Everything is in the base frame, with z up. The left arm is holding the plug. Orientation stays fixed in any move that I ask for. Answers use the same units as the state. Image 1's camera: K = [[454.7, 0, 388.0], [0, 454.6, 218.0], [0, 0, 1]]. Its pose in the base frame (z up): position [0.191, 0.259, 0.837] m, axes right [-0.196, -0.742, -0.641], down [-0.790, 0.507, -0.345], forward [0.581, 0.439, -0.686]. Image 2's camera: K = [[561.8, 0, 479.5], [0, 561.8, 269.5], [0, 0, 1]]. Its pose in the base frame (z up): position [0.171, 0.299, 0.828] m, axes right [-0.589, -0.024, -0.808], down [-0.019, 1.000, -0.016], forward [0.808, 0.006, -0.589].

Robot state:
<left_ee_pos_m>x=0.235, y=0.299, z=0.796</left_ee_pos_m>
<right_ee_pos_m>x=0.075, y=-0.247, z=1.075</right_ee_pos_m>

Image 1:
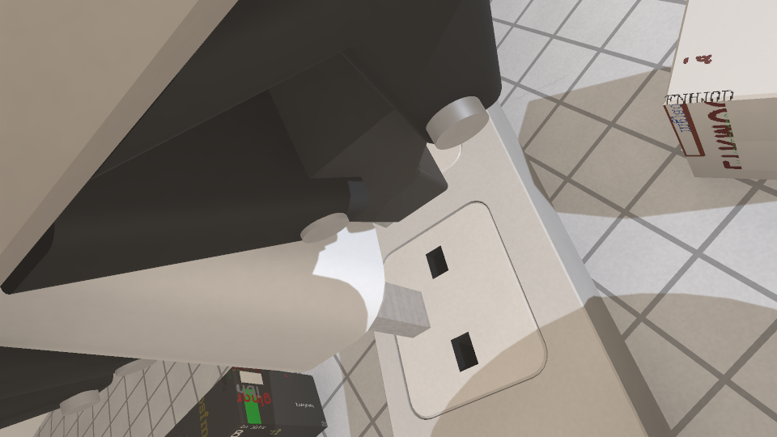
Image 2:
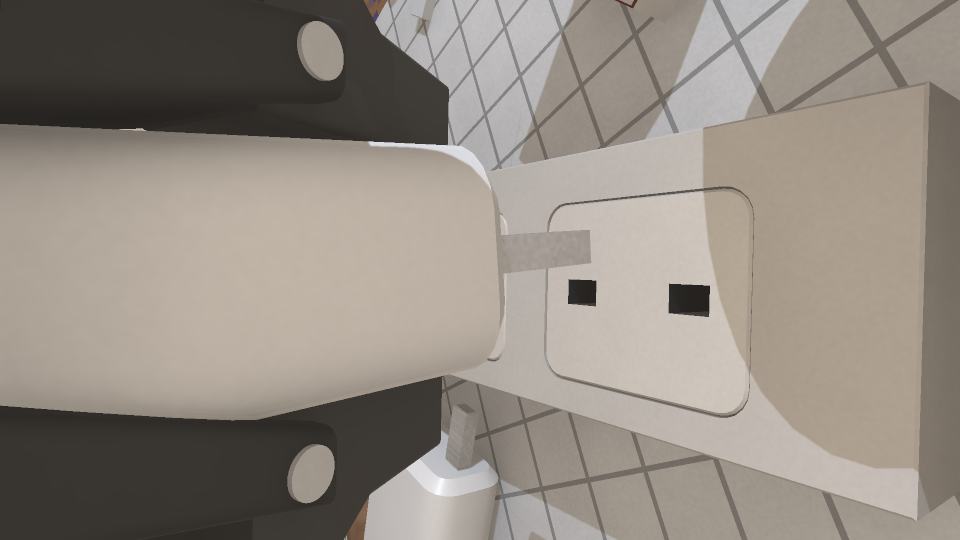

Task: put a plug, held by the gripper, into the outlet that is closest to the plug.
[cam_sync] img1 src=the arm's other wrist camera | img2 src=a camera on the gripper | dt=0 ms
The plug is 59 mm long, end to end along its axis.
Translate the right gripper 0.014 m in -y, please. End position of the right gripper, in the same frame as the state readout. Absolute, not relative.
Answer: x=0.075, y=-0.261, z=1.075
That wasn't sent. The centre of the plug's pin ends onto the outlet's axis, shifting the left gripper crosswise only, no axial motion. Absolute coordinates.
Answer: x=0.235, y=0.306, z=0.796
